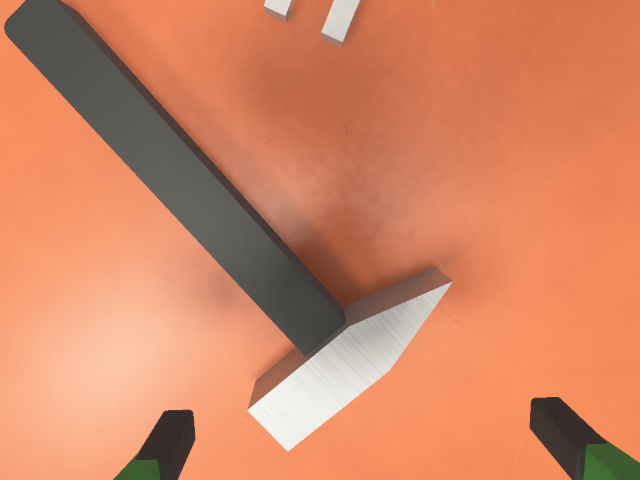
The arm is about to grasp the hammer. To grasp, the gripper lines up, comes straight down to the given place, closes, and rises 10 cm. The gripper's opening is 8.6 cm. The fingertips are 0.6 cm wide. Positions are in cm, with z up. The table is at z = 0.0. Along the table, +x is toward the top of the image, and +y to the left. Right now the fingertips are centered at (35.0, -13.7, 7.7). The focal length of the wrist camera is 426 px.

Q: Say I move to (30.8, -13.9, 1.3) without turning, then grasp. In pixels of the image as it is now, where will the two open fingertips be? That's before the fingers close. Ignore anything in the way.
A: (248, 424) and (451, 417)

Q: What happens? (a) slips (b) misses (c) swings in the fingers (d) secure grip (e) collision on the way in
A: a

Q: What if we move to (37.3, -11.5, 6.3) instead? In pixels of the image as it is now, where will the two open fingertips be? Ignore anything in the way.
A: (126, 320) and (432, 310)

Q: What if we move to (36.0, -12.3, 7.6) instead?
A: (139, 387) and (476, 375)
